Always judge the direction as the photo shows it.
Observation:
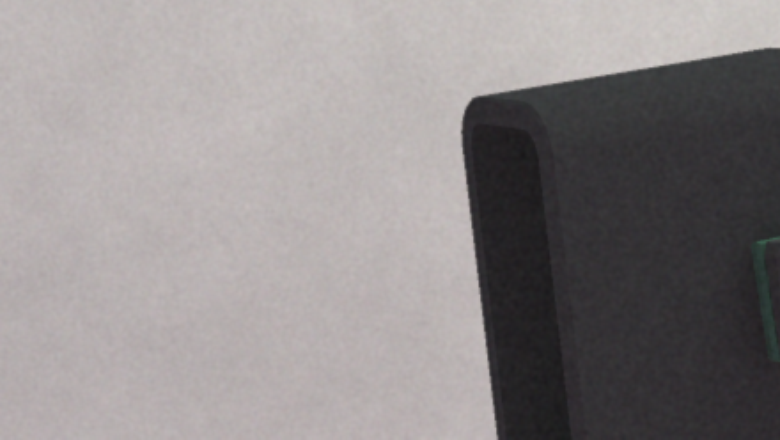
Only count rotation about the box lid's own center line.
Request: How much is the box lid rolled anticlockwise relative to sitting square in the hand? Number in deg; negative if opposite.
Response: -4.7

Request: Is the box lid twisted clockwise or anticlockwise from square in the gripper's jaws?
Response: Clockwise
